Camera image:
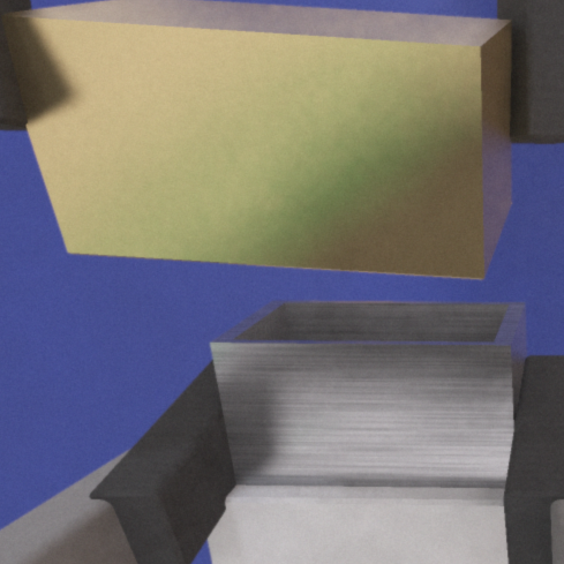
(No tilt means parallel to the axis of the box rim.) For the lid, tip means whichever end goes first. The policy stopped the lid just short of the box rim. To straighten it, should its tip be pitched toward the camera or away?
Its tip should be pitched toward the camera.

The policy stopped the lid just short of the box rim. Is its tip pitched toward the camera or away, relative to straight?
Its tip is pitched away from the camera.

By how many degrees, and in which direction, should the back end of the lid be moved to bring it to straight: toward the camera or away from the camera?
10°, away from the camera

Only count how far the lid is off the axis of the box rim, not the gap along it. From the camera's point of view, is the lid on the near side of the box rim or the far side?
The near side.

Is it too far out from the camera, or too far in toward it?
Too far in toward the camera, 8.6 mm.

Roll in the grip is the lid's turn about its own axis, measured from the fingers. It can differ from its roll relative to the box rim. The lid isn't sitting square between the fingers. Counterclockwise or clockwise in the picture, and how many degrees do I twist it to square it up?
Counterclockwise, 24°

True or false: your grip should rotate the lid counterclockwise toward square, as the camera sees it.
True

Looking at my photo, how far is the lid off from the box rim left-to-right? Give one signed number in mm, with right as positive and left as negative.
-7.2 mm

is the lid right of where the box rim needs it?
no

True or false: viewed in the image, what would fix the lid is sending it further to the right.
True
